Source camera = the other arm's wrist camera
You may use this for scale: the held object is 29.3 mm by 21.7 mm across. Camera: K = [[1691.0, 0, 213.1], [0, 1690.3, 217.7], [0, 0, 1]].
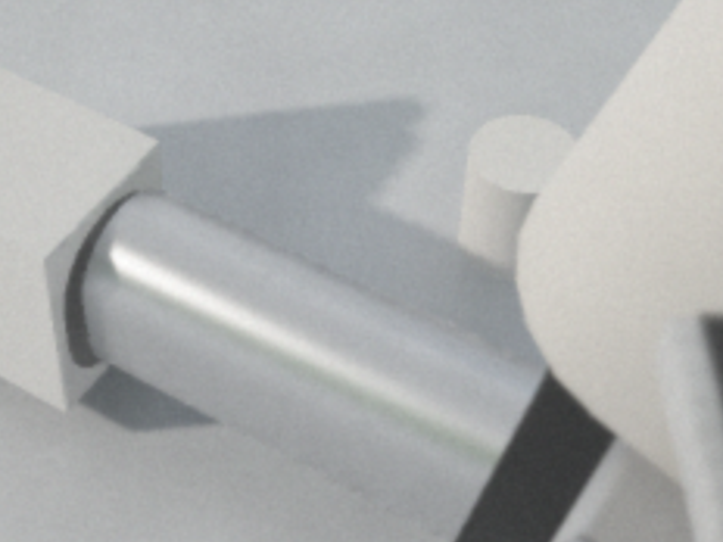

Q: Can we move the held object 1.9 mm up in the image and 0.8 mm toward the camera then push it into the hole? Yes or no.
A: No. That move goes the wrong way. Swing the held object's tail end 2.2 degrees away from the camera, pivoting on its tip. Shift the held object 1.9 mm down in the image and 0.8 mm toward the camera. Then guide it straight in.
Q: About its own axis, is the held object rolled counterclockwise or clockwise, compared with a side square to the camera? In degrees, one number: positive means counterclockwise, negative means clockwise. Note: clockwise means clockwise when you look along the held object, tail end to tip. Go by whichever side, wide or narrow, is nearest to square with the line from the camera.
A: -34.3
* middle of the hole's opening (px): (113, 280)
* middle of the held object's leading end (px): (125, 272)
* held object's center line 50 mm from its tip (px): (423, 419)
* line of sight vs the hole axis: 64.7 degrees
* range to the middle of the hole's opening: 24.8 cm
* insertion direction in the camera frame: [-0.83, -0.40, 0.39]
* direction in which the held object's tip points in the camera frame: [-0.82, -0.38, 0.43]
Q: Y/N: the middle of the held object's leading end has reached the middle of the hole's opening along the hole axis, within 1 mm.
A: yes
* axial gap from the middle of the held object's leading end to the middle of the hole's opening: 0.7 mm
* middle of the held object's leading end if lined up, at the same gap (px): (117, 282)
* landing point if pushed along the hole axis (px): (121, 270)
